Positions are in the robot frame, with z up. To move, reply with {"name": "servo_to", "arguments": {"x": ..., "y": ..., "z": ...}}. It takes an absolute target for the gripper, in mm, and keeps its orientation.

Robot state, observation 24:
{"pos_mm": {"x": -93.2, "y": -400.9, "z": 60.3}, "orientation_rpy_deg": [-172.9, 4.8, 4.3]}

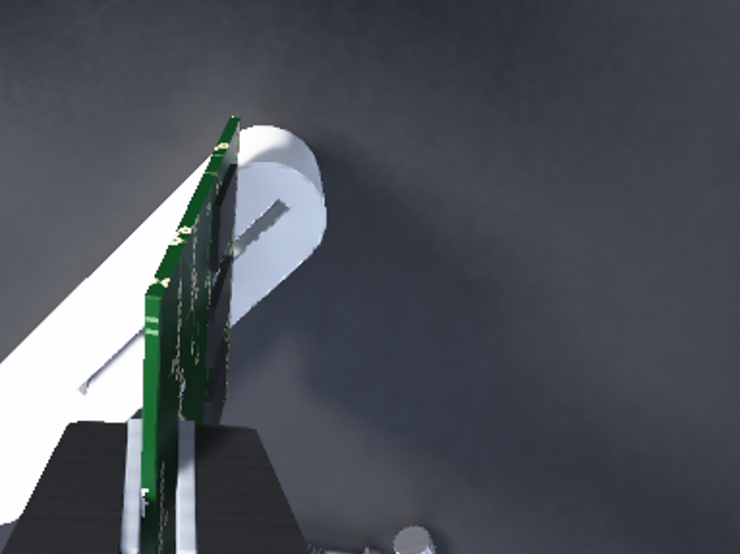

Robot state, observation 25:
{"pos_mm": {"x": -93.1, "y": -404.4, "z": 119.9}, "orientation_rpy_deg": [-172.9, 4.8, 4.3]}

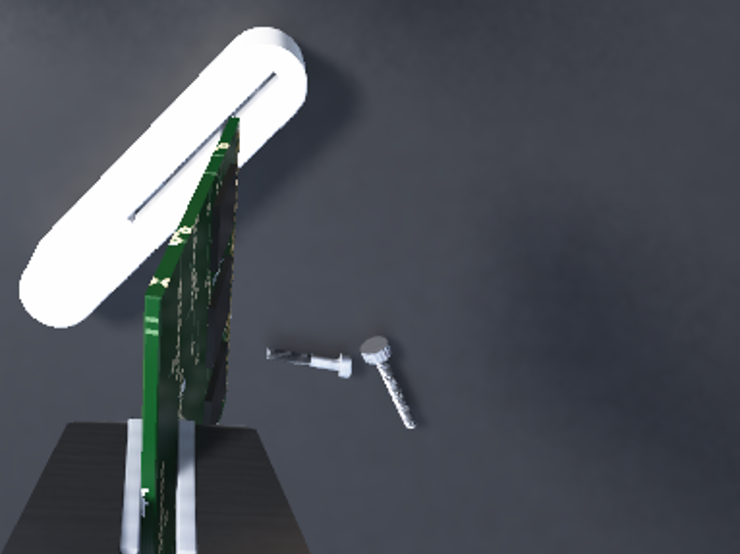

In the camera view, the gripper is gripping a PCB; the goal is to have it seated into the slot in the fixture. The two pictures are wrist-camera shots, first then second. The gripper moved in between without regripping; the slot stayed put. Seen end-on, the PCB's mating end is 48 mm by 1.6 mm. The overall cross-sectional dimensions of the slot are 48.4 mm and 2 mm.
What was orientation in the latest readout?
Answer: [-172.9, 4.8, 4.3]
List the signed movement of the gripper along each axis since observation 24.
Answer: {"x": 0.1, "y": -3.5, "z": 59.6}
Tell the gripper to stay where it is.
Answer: {"name": "servo_to", "arguments": {"x": -93.1, "y": -404.4, "z": 119.9}}
